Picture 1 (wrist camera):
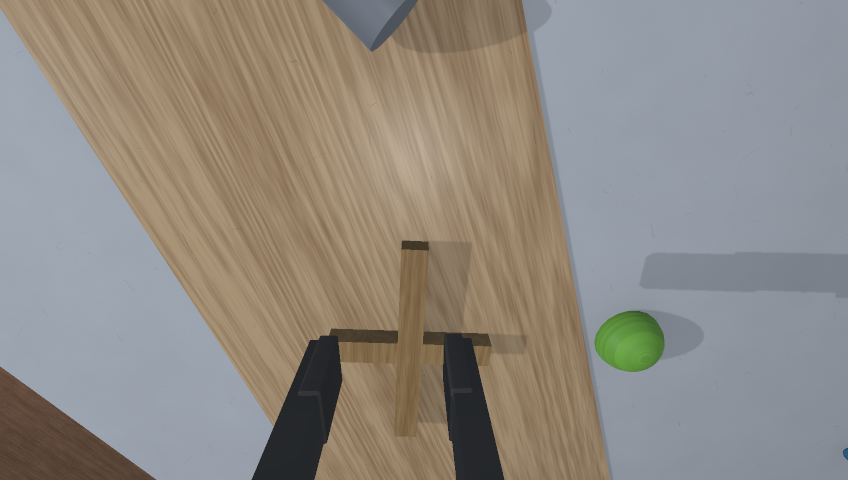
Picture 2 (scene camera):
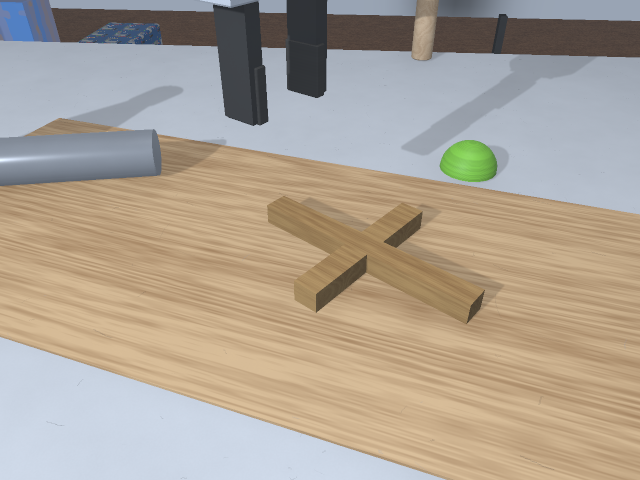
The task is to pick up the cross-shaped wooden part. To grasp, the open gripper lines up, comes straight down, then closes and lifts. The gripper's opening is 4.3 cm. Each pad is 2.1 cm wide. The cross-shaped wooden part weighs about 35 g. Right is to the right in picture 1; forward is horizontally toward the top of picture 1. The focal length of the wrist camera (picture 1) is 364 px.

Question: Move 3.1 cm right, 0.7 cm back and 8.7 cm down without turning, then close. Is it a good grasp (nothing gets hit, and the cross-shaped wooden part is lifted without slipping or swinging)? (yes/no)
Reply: no

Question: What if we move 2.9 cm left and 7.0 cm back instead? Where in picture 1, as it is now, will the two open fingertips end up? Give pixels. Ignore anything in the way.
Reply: (292, 475) and (380, 473)

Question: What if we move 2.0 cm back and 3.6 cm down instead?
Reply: (356, 343) and (437, 342)

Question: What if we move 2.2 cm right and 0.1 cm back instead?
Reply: (394, 359) and (496, 357)

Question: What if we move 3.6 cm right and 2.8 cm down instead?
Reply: (423, 318) and (510, 317)
